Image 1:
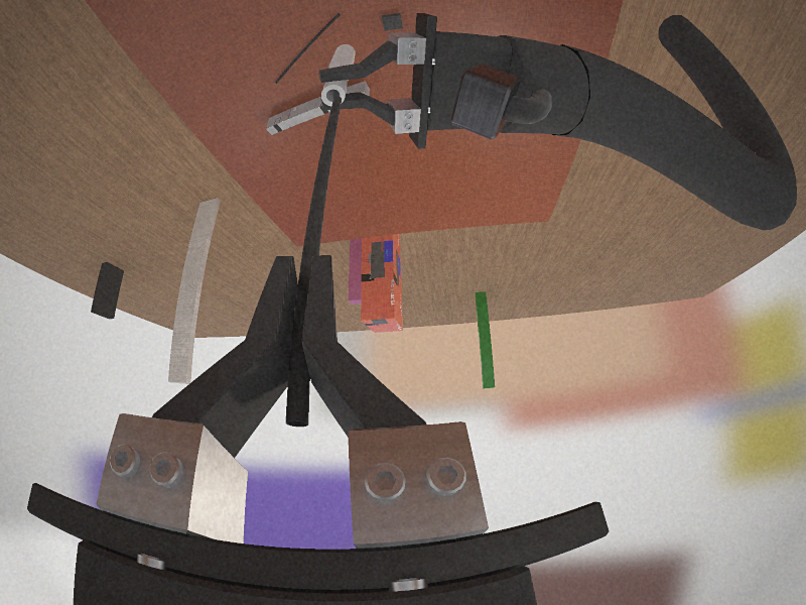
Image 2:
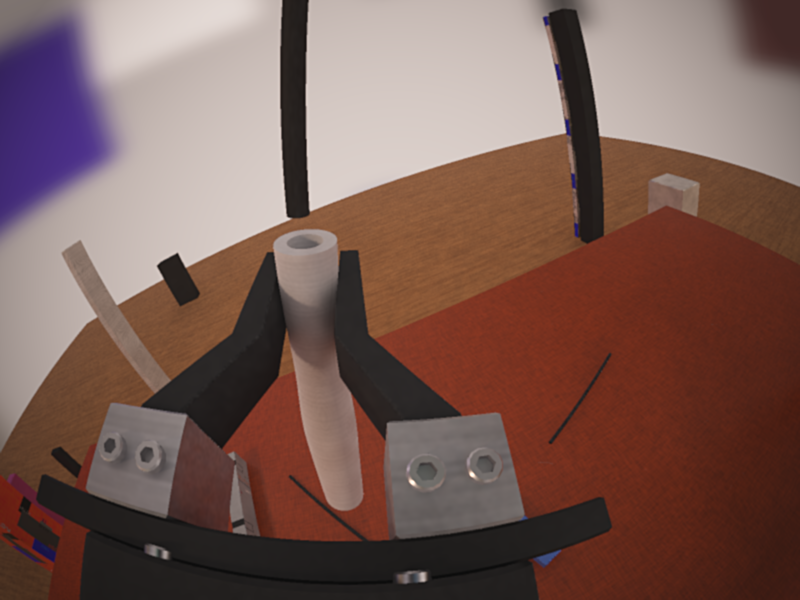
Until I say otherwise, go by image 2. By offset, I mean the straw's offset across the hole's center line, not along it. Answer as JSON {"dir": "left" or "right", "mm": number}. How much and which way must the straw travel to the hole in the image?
{"dir": "right", "mm": 1.0}
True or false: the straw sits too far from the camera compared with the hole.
False
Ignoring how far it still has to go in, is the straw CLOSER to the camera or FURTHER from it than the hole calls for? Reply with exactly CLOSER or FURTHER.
CLOSER
